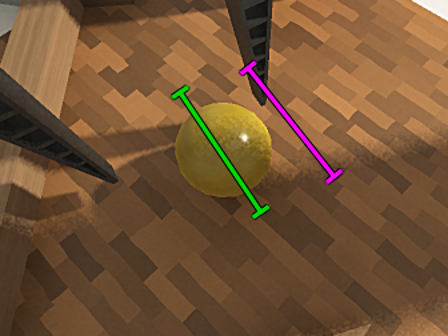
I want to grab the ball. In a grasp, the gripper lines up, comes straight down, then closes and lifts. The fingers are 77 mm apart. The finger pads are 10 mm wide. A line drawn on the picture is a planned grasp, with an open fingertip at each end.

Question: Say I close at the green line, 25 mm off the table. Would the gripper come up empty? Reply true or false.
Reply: false
